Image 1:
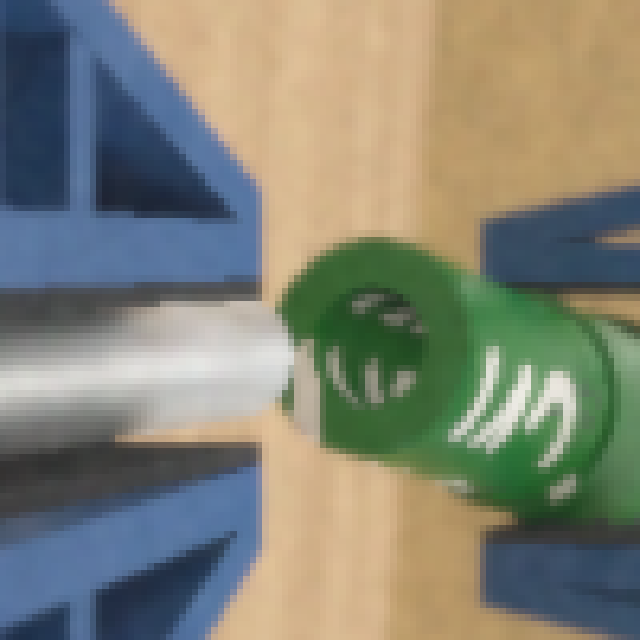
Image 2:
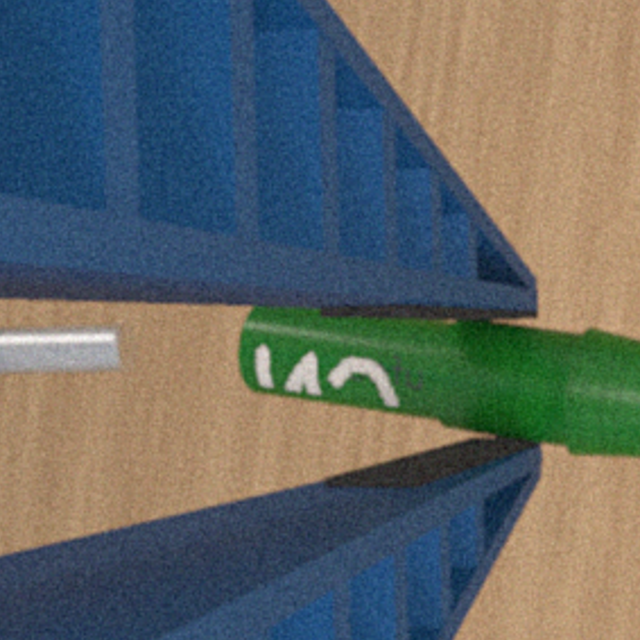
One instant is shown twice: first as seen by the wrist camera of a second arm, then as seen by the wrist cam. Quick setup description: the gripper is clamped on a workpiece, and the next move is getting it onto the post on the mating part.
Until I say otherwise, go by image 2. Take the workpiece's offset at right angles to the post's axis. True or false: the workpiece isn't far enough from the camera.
True
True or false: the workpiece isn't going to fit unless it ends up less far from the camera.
False
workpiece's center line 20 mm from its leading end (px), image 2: (440, 370)
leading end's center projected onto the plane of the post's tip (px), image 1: (282, 355)
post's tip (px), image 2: (128, 347)
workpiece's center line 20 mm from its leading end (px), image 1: (501, 396)
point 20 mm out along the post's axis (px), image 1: (347, 344)
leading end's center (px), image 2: (262, 344)
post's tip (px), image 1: (235, 356)
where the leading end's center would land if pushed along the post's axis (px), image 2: (118, 347)
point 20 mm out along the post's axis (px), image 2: (310, 343)
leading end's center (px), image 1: (368, 345)
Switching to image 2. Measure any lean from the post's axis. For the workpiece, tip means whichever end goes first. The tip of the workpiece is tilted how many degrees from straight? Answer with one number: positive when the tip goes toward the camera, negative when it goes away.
-7°
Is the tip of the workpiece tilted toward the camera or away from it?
away
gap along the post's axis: 15.5 mm
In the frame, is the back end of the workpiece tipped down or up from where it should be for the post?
down
